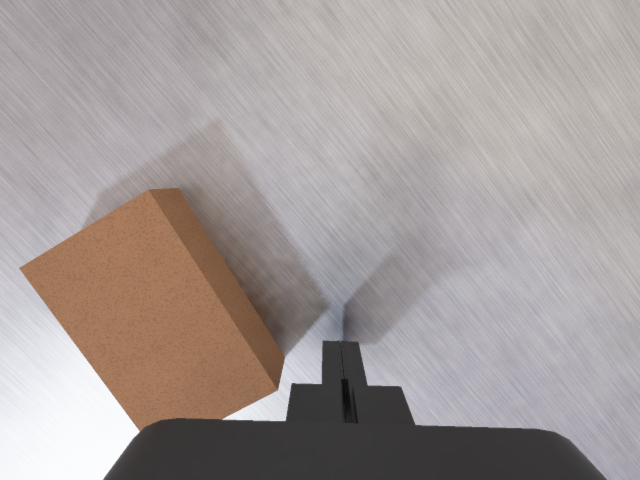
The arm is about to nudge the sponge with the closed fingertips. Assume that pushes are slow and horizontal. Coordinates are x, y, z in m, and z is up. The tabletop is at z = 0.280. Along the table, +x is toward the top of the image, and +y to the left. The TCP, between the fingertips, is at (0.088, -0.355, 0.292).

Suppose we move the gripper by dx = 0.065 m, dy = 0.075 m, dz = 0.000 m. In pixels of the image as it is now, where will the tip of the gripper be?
(175, 226)

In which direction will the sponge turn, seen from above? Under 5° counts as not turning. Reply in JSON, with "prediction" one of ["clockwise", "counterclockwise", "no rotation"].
{"prediction": "counterclockwise"}
